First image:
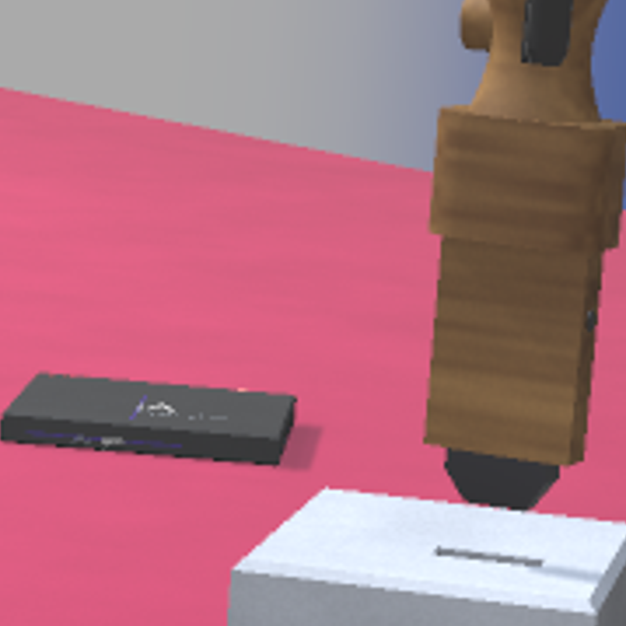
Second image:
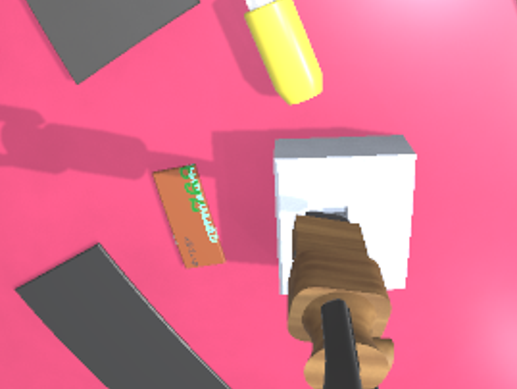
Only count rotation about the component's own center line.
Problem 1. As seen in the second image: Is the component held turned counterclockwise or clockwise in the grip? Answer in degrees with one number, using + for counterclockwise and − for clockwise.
-32

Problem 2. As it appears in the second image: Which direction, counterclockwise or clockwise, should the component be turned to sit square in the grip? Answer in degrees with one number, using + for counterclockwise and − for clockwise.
32
